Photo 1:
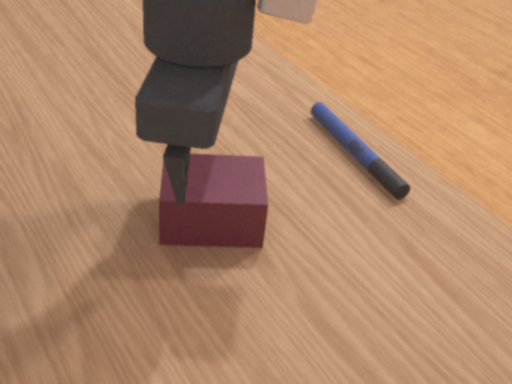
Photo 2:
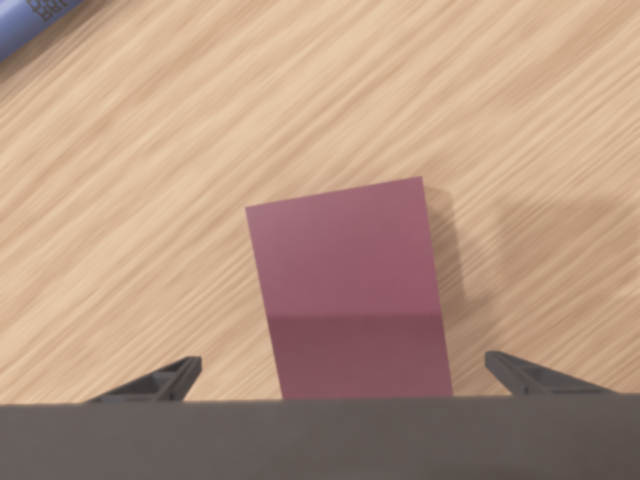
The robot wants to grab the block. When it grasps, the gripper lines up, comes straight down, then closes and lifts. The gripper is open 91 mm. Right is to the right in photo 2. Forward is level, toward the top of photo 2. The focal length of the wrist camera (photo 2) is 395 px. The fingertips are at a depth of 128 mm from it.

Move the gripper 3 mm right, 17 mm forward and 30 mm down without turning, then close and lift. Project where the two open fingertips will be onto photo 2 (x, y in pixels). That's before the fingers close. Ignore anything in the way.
[230, 289] and [460, 286]

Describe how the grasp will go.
It's held firmly, and lifts cleanly.

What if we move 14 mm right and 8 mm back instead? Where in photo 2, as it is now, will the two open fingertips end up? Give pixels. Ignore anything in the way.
[247, 387] and [527, 382]

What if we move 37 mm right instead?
[318, 362] and [598, 358]

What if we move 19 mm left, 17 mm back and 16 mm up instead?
[123, 442] and [439, 436]

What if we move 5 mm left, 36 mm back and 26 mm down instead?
[212, 423] and [440, 419]
